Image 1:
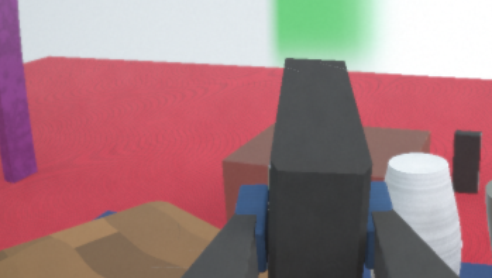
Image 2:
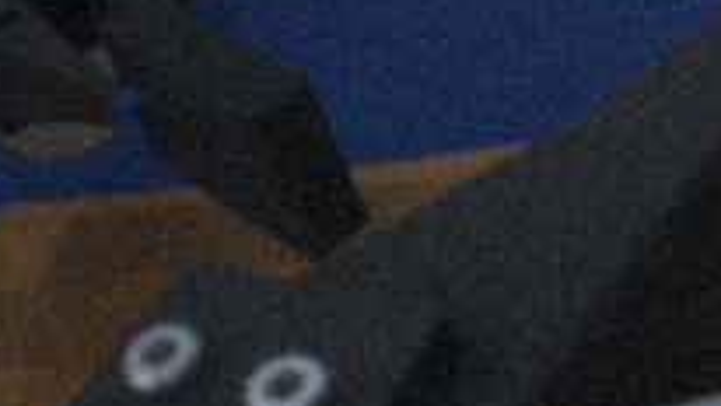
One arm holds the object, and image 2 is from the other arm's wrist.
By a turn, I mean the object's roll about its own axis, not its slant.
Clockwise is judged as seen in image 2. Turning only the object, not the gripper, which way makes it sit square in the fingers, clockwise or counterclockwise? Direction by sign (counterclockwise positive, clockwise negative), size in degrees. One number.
-4

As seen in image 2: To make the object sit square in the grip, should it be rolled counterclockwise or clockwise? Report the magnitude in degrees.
4° clockwise

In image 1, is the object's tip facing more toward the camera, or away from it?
Away
